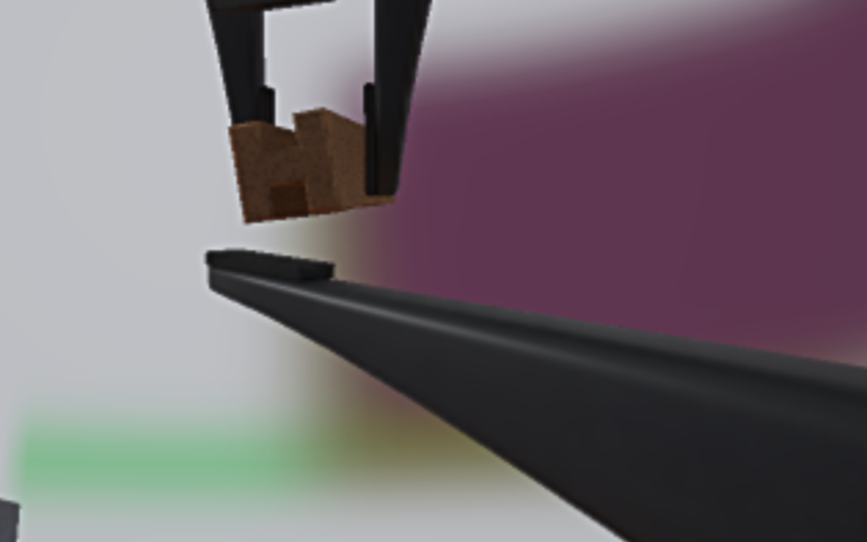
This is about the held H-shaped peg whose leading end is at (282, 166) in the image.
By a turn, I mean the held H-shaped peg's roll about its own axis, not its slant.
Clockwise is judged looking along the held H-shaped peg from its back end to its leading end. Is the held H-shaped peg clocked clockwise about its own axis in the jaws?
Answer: Yes
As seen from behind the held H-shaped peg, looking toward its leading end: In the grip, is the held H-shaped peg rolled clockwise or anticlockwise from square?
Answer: Clockwise
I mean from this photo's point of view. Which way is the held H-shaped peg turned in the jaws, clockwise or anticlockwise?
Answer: Anticlockwise
